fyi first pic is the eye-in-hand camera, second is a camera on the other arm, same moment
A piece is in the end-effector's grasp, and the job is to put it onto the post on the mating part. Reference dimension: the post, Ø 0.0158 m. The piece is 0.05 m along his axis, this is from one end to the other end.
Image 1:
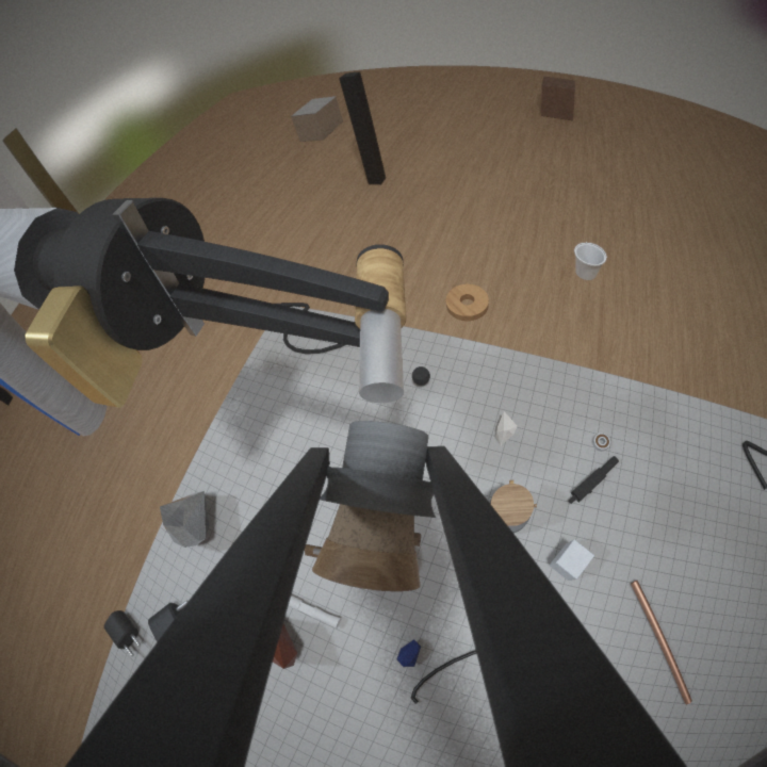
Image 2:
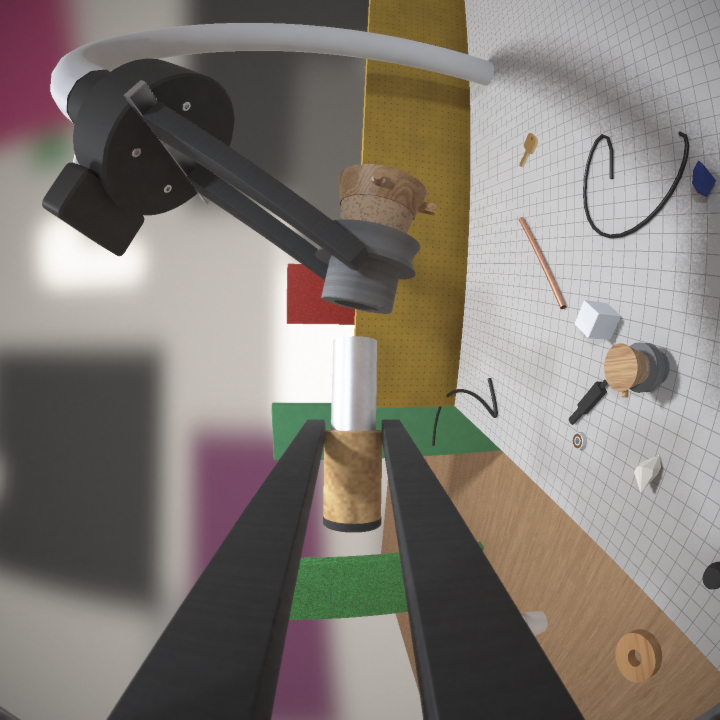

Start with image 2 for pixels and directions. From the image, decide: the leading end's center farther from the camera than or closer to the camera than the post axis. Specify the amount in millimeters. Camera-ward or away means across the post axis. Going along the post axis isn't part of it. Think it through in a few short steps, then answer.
Image 2: leading end at (356, 305), post at (355, 341)
Image 1: leading end at (389, 430), post at (381, 393)
Let g be the gap along the axis, d the offset away from image 2's camera, and s the offset to the right in image 2
s ≈ 0.3 mm
In image 2 it looks 13.3 mm out along the axis: 0.98 g - 0.21 d = 13.3
In image 1 it looks 2.4 mm across the axis (right is positive): 1.0 d + 0.06 s = 2.4
Solving: g = 14.1 mm, d = 2.4 mm
So: Farther, 2.4 mm
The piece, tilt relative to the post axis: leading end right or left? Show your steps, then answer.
Leading end at (356, 305)
50 mm back along its center line: (382, 186)
If it were straight, that would be at (358, 194)
The difference has a component of 22.9 px right
At about 2.43 px/mm, that's 22.9 / 2.43 = 9.4 mm
Its tail end leans asin(9.4 / 50) = 11° that way, so its leading end points left
So: Left
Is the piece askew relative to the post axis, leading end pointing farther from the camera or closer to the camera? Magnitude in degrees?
Farther, 10°
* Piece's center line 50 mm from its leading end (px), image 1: (366, 577)
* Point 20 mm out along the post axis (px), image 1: (382, 446)
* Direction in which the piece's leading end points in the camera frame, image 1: [0.15, -0.95, 0.28]
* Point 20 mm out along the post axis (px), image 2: (356, 288)
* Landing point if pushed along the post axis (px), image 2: (355, 342)
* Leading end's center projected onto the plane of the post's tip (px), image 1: (388, 393)
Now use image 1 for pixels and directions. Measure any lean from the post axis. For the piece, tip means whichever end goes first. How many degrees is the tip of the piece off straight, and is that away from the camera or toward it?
12°, toward the camera
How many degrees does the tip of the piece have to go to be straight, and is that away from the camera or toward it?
12°, away from the camera
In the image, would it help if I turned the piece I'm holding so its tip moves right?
No
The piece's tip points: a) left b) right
b
